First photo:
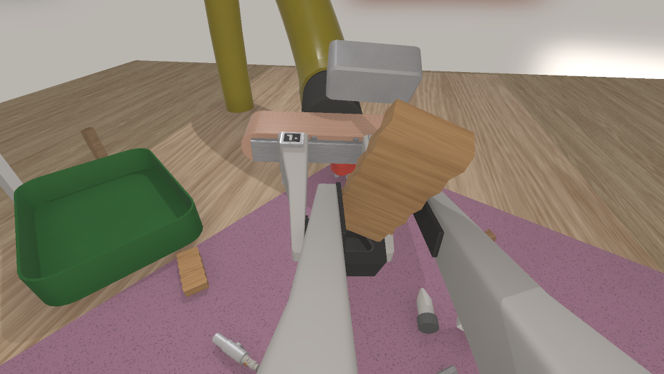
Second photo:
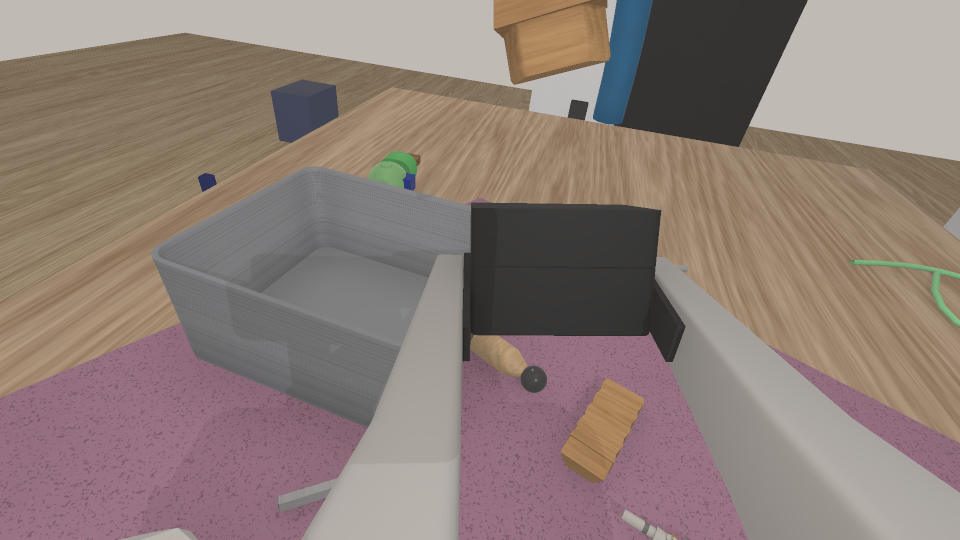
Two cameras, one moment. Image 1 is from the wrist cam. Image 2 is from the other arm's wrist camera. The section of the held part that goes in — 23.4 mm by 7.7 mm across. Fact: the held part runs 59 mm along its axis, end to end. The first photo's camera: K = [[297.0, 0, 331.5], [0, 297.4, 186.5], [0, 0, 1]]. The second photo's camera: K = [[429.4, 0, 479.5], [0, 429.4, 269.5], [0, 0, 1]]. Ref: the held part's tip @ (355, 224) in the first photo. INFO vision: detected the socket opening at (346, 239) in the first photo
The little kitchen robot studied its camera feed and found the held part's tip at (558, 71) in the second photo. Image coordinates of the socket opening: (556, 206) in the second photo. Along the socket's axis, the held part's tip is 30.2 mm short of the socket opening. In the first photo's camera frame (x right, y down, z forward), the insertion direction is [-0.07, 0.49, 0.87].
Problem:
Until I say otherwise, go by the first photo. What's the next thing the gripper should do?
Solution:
Tilt the held part's back end 10 degrees left and 7 degrees to the near side, pivoting on its leading end. Roll it 18 degrees counterclockwise, as seen from its back end. Shift the held part 1.8 mm left and 3.6 mm to the far side. Then push it straight in.
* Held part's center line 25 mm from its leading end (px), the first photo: (379, 194)
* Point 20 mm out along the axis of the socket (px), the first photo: (351, 224)
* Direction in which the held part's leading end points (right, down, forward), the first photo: [-0.27, 0.51, 0.81]
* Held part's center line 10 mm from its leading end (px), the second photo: (551, 23)
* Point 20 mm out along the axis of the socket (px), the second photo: (561, 115)
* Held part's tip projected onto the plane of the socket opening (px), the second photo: (551, 205)
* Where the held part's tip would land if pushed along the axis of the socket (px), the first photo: (347, 247)

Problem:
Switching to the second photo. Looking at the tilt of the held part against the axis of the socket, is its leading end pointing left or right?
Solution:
Right

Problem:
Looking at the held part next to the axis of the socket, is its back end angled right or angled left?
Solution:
Left
